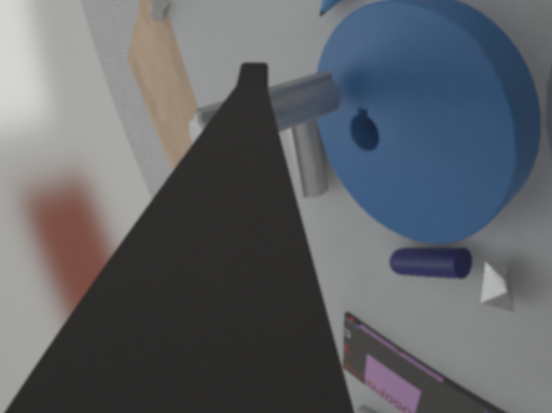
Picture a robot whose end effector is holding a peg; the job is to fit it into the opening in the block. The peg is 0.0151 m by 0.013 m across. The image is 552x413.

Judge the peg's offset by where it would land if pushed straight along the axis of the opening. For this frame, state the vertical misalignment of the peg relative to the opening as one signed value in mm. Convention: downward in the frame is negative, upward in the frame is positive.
+17.5 mm
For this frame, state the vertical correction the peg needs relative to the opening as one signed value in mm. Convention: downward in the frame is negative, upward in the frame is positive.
-17.5 mm
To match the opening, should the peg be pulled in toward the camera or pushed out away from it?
Pulled in
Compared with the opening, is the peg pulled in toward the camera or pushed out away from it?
Pushed out
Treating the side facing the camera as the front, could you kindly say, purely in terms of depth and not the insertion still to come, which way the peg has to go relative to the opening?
Toward the front
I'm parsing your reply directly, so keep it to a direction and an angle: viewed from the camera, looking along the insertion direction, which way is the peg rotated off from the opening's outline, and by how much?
clockwise 13°
